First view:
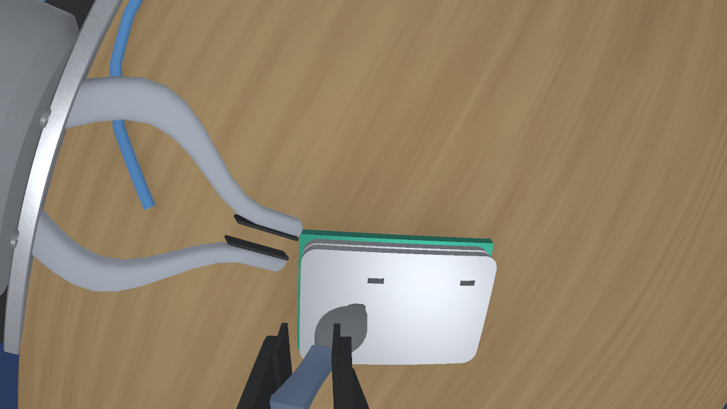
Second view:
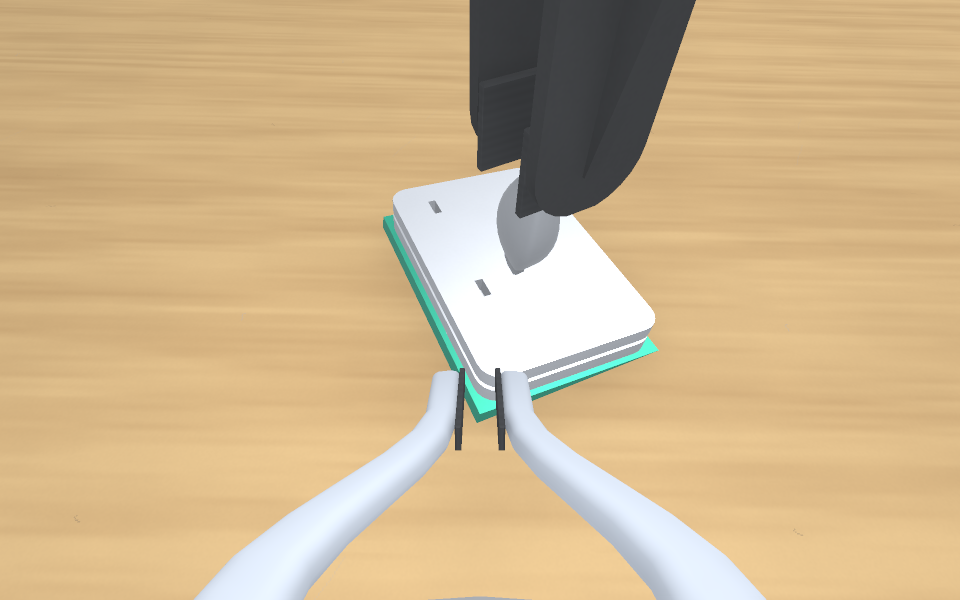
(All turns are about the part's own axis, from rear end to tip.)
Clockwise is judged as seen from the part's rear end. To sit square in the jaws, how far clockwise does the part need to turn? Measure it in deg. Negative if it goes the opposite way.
-0.6
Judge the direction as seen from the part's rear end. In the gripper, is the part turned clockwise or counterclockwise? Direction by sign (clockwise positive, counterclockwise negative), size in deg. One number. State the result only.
0.6
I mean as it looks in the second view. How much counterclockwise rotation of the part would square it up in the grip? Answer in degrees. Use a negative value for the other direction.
0.6
